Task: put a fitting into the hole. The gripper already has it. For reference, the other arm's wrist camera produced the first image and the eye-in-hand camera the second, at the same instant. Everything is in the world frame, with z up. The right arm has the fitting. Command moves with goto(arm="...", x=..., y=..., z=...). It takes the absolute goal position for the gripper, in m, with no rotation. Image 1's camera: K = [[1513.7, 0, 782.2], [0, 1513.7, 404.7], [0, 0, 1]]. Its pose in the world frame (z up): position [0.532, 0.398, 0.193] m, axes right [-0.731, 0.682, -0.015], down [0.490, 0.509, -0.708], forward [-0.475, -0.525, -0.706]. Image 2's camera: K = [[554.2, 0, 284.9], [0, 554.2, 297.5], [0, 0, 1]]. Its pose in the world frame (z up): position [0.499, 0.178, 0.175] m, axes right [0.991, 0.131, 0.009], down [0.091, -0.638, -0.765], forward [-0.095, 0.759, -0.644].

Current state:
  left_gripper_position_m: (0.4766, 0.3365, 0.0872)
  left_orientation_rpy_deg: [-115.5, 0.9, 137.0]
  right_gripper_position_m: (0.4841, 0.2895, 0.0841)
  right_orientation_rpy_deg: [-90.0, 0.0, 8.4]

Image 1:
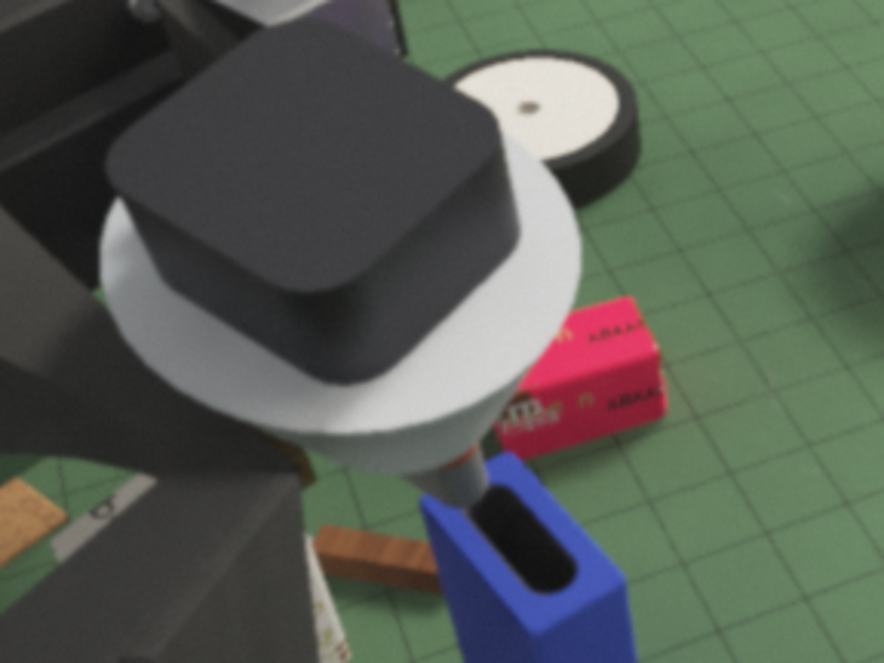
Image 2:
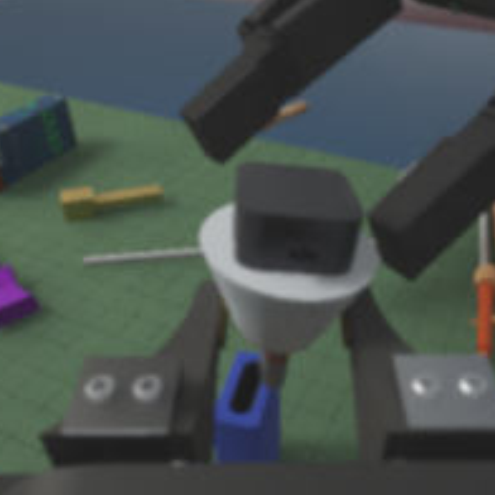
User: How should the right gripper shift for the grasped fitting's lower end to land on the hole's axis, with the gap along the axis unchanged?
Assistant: goto(arm="right", x=0.4761, y=0.2948, z=0.0841)

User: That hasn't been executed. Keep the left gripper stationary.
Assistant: goto(arm="left", x=0.4766, y=0.3365, z=0.0872)
